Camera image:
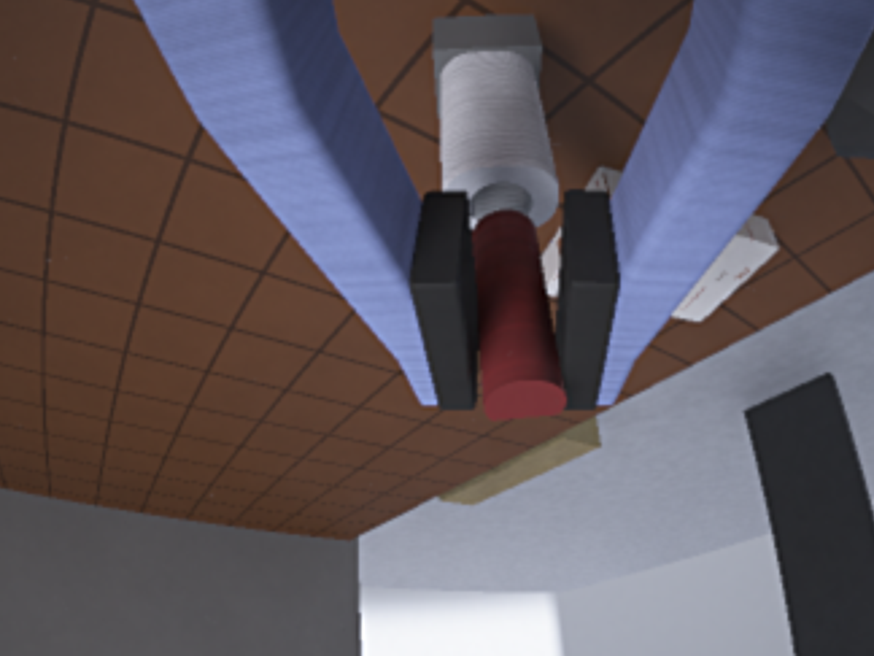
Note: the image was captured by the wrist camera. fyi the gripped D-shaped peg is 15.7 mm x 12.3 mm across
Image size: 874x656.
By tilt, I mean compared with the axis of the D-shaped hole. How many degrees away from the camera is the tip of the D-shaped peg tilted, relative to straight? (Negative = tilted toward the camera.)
9°
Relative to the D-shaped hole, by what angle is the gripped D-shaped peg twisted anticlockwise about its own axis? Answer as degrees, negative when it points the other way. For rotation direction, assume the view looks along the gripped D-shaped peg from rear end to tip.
2
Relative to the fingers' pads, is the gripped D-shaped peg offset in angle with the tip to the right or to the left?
Left
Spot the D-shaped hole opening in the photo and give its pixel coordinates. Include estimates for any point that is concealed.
(500, 205)
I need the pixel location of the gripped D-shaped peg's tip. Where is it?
(504, 234)
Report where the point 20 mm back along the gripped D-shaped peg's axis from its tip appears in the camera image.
(511, 292)
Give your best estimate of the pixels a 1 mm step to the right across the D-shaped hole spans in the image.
4.0
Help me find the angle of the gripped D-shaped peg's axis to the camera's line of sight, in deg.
40
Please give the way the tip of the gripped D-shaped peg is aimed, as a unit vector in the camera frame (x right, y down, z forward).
[-0.10, -0.85, 0.52]
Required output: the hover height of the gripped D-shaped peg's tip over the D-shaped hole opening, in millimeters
10
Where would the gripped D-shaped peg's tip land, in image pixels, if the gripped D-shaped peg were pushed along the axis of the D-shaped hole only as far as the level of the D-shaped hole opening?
(500, 205)
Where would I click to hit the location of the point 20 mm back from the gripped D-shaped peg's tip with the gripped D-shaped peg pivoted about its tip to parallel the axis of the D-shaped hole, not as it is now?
(511, 301)
